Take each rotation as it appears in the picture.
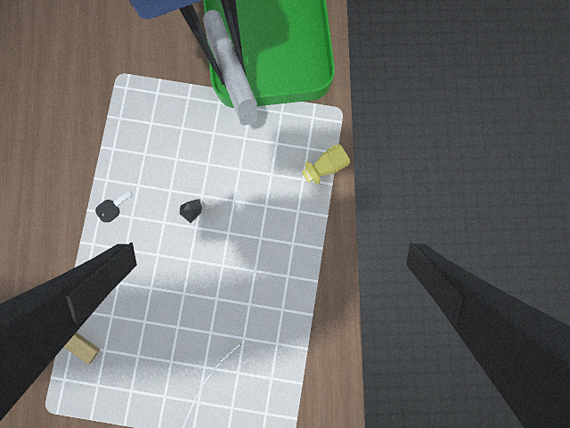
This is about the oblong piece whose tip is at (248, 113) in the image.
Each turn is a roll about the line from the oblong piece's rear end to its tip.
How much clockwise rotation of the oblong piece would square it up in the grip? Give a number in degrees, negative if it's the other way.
-8
